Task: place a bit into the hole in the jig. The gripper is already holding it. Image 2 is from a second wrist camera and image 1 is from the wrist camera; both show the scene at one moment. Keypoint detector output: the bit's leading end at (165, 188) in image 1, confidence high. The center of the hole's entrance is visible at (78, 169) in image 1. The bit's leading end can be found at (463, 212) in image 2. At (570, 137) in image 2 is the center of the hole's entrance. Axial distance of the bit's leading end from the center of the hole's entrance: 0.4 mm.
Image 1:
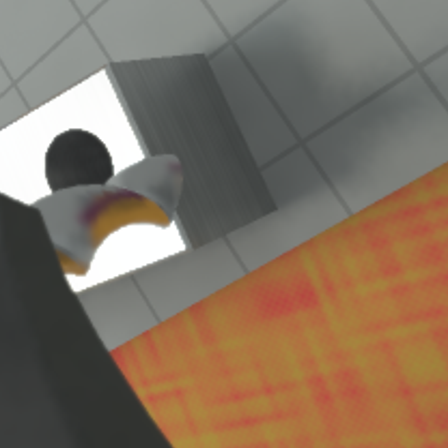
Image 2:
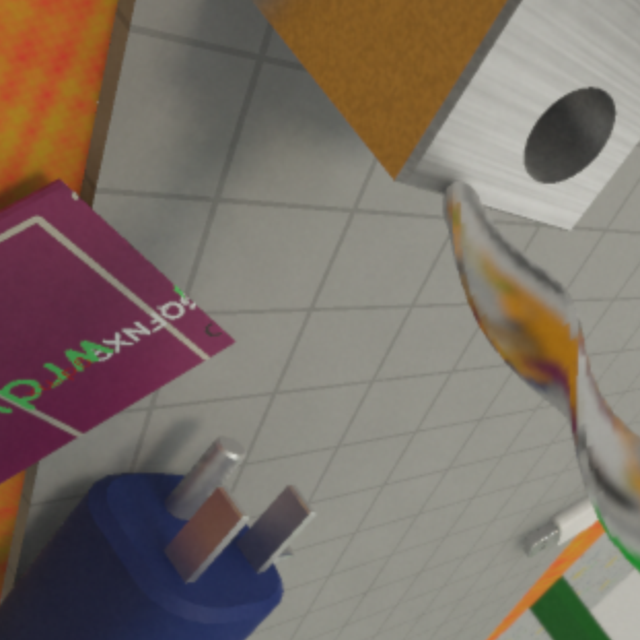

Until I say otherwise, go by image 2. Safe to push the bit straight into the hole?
Not yet. Swing the bit's back end 6° right, pivoting on its leading end. Move the bit 13.6 mm right and 3.3 mm away from the camera. Then guide it straight in.
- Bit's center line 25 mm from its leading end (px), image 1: (82, 227)
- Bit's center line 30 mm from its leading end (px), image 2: (612, 451)
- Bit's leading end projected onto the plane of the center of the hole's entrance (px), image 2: (461, 209)
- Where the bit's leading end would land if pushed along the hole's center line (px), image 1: (167, 188)

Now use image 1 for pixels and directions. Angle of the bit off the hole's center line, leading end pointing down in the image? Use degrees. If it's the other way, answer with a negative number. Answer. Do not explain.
-2

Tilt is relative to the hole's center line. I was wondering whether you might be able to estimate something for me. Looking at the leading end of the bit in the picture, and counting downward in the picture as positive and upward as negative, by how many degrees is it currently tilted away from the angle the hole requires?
-2°

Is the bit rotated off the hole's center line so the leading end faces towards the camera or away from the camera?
Away

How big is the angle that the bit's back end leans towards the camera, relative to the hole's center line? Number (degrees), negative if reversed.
+6
